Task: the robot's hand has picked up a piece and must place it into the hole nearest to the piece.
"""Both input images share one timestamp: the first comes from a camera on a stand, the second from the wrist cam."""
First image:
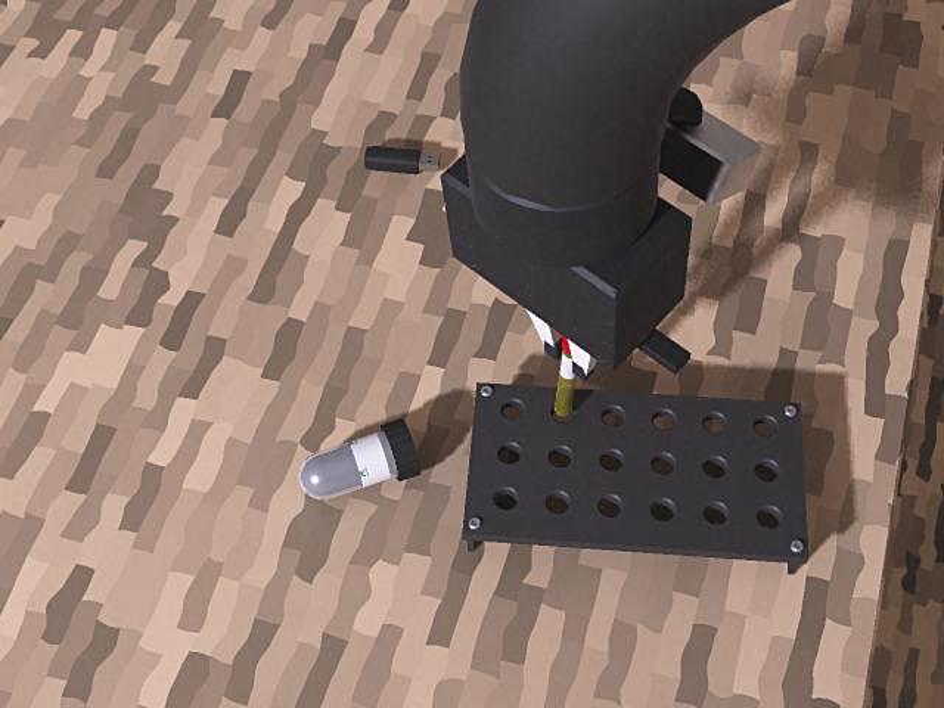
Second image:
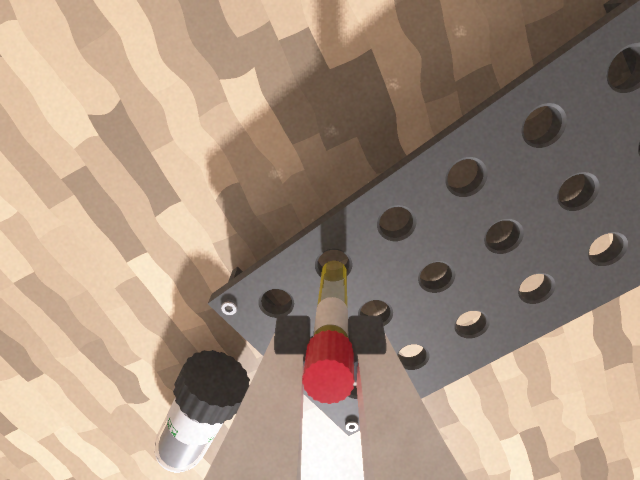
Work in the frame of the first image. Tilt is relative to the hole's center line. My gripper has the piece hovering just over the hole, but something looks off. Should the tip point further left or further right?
Further right.

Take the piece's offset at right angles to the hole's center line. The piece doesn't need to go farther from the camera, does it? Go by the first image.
Yes, it does.

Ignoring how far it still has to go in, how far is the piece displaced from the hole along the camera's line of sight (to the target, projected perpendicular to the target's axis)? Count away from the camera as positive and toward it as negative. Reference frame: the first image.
-0.6 mm

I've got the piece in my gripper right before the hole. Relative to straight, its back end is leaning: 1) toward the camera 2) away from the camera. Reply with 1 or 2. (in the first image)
2

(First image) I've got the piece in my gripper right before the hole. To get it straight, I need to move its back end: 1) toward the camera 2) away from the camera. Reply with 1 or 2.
1

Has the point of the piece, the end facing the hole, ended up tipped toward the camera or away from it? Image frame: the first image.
Toward the camera
